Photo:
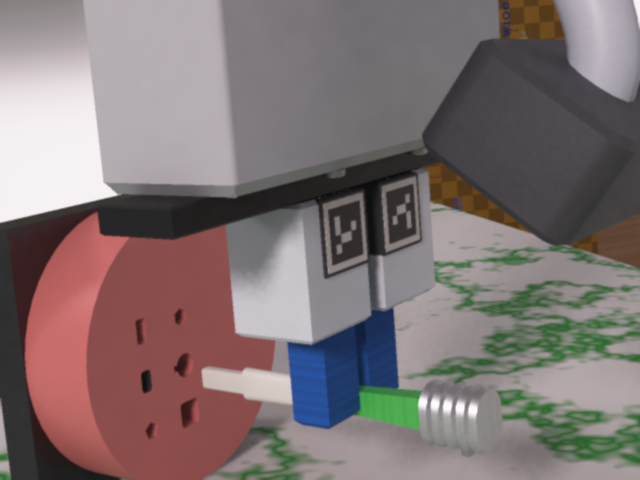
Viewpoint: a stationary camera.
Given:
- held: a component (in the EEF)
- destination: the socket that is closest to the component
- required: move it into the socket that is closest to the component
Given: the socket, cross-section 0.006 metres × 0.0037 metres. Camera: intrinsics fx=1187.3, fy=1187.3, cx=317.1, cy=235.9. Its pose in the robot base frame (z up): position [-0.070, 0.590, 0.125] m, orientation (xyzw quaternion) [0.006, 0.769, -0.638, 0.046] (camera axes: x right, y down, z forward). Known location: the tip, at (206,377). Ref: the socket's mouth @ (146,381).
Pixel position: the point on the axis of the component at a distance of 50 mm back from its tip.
(365,401)
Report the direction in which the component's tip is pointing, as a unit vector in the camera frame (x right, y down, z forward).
[-0.79, -0.04, 0.61]
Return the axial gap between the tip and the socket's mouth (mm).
18.7 mm
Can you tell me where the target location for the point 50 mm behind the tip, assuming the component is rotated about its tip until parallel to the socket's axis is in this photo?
(369,401)
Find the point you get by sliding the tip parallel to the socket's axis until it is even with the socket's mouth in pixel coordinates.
(152,369)
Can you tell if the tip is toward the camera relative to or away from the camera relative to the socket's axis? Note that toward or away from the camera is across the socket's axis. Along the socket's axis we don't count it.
Away
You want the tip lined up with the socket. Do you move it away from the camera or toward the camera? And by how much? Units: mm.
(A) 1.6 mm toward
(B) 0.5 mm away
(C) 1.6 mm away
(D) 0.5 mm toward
A
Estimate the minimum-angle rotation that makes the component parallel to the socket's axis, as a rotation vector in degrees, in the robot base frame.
[0, 0, 2]
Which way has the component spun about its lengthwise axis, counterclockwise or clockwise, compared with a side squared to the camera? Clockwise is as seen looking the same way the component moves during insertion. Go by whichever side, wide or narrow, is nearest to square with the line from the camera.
Counterclockwise
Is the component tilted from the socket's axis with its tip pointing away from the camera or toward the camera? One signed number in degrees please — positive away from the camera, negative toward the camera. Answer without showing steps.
2.1
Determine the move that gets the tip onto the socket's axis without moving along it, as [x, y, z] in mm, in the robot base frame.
[1.5, 2.3, -2.6]
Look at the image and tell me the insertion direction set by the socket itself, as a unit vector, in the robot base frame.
[0.84, -0.54, 0.00]
